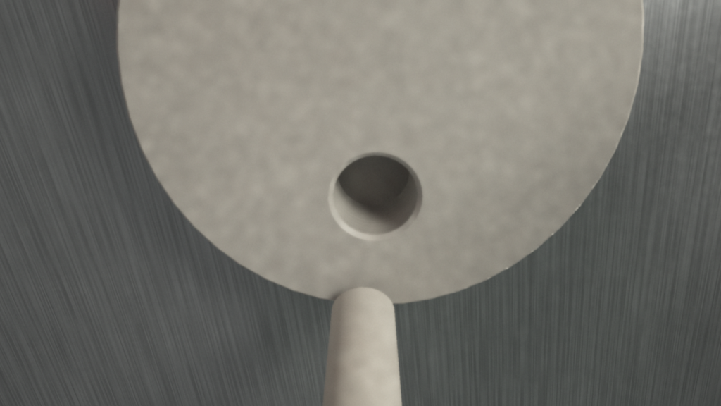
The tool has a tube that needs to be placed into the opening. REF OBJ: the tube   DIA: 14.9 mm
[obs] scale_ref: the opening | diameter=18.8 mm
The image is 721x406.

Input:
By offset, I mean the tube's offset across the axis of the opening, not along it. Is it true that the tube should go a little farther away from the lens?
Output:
No
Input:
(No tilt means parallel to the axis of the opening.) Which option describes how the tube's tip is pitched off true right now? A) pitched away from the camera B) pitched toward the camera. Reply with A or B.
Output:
B
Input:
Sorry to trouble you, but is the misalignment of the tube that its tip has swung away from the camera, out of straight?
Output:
No
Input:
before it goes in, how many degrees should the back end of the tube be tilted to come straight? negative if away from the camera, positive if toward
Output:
+7°
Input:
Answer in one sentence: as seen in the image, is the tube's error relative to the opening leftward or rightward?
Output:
Its error is leftward.
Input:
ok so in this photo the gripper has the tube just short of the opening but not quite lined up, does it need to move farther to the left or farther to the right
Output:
farther to the right
